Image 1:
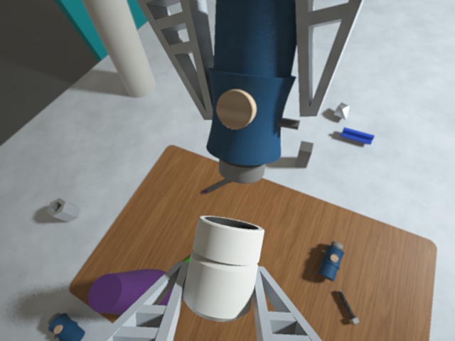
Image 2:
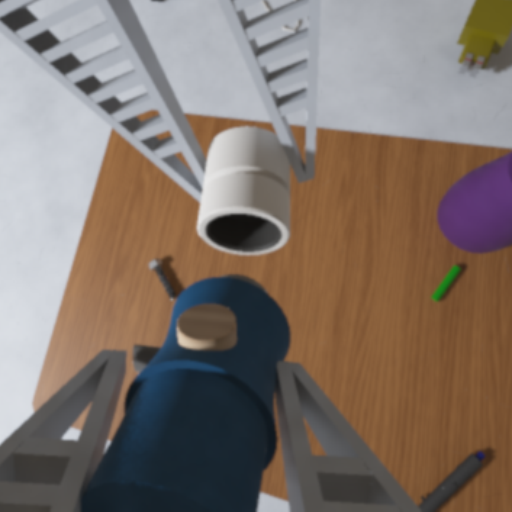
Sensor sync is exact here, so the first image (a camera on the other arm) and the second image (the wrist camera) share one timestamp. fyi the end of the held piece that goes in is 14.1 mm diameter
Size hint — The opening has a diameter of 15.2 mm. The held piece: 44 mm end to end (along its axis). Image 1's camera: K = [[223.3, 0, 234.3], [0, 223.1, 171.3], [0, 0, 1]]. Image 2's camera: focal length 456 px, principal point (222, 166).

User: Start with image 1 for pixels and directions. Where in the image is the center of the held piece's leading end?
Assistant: (241, 172)
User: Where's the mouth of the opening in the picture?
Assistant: (231, 222)
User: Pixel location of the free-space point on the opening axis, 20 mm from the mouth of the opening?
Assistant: (243, 158)
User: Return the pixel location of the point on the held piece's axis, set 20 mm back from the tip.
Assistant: (248, 106)
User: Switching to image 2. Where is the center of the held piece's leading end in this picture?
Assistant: (238, 304)
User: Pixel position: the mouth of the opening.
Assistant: (243, 233)
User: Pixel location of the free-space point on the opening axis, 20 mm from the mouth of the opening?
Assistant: (236, 326)
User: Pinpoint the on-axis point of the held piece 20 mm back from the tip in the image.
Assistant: (212, 380)
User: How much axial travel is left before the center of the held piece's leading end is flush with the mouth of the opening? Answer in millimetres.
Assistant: 15.6 mm
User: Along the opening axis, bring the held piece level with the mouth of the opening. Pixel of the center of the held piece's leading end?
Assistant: (243, 234)
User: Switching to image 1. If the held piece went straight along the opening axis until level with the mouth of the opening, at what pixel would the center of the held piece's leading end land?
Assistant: (231, 222)
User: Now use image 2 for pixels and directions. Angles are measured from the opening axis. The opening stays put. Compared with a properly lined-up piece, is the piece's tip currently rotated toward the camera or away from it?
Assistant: The tip is rotated 33° away from the camera.
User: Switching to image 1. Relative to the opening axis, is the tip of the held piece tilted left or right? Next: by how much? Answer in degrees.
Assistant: Right, 4 degrees
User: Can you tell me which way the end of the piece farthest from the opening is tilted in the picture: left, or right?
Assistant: Left
